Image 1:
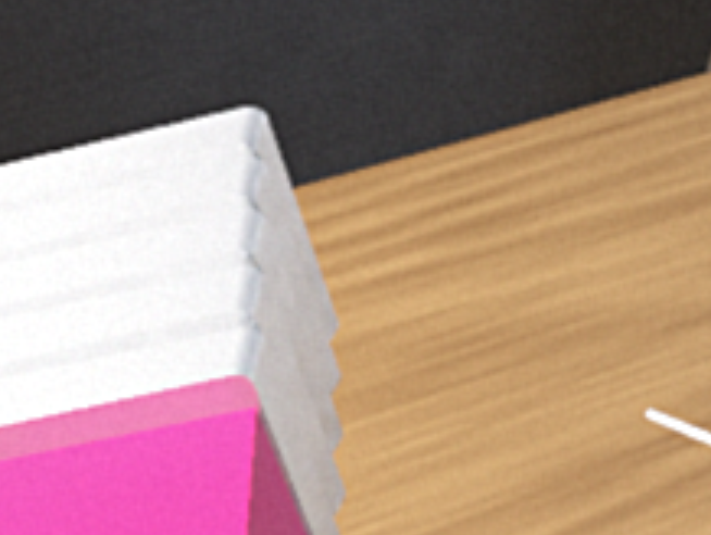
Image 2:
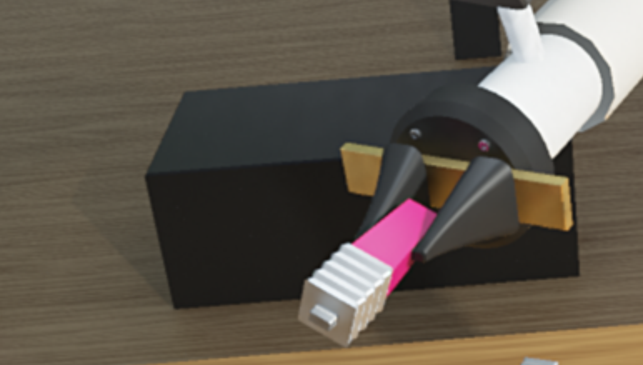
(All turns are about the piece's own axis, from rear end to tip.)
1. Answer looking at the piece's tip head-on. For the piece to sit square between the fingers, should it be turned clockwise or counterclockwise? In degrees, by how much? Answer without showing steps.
counterclockwise, 22°
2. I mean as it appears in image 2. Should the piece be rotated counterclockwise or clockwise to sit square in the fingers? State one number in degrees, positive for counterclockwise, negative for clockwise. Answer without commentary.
22
